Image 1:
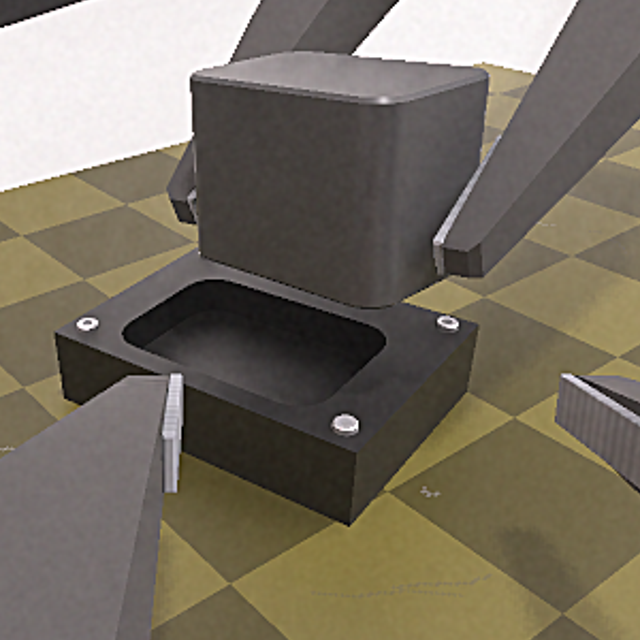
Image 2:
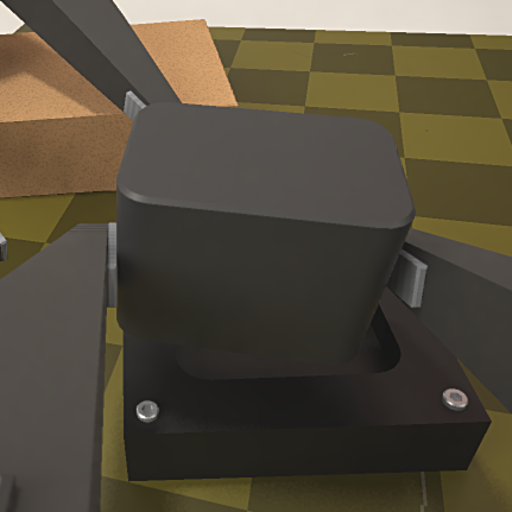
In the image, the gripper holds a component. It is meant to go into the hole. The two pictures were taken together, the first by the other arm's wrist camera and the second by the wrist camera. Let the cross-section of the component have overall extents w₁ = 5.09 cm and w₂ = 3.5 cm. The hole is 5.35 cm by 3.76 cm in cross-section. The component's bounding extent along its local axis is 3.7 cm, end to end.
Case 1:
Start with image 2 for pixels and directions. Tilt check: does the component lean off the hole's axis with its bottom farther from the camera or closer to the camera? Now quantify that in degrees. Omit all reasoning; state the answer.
farther, 2°

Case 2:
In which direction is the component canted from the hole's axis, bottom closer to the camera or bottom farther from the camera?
farther

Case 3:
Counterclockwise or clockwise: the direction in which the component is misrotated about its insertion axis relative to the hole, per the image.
clockwise

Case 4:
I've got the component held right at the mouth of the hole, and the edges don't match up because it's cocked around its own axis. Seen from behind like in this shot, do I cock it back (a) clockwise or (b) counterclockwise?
b

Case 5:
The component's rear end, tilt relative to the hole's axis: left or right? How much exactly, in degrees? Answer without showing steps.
right, 5°

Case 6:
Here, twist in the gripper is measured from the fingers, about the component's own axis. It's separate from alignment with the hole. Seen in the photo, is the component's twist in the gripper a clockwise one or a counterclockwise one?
It's a clockwise twist.

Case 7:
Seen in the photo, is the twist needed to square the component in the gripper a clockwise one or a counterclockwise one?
It's a counterclockwise twist.

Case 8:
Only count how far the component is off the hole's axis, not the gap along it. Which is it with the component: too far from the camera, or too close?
Too close to the camera, 12.3 mm.
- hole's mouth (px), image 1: x=252, y=335
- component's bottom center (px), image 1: x=328, y=258
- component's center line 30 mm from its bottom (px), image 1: x=332, y=111
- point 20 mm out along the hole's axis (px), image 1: x=252, y=253
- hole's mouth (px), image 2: x=277, y=319
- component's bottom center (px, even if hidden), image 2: x=235, y=294
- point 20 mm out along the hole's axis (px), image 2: x=285, y=258
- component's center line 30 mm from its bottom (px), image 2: x=256, y=185
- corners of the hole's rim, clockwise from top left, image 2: x=168, y=276, x=361, y=266, x=411, y=371, x=177, y=381
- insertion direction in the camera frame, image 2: [0.07, 0.78, 0.62]
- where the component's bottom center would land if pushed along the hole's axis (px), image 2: x=232, y=349
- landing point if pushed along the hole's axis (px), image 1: x=323, y=333
